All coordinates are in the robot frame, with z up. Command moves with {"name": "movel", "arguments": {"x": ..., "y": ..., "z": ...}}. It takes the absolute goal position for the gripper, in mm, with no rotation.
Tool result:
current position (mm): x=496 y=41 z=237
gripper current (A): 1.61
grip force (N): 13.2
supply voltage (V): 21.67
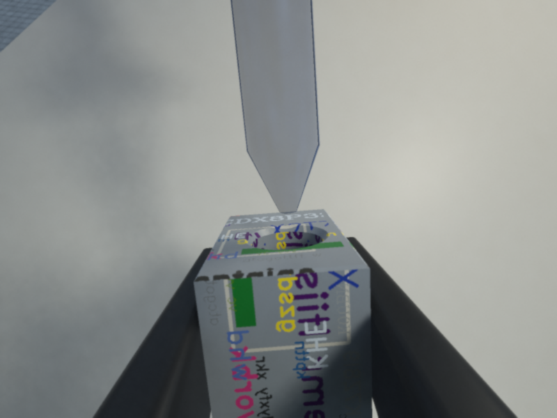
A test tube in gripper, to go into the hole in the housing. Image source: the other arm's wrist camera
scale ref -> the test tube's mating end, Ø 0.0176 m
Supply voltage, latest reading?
21.67 V

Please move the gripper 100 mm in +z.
{"name": "movel", "arguments": {"x": 496, "y": 41, "z": 337}}
